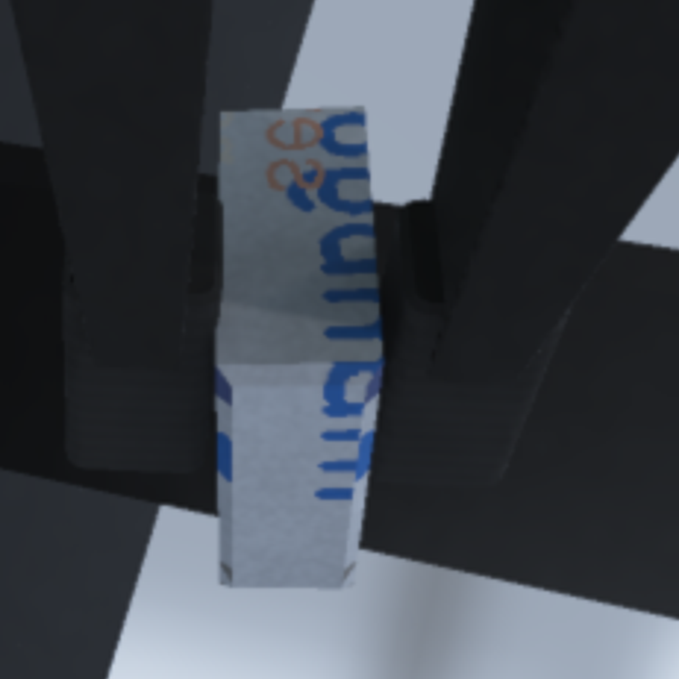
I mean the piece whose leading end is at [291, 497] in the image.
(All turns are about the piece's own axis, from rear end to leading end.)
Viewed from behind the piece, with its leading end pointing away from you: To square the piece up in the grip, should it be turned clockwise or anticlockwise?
Anticlockwise

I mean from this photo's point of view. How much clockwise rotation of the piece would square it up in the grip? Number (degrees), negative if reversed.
5

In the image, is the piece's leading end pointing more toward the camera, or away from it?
Toward
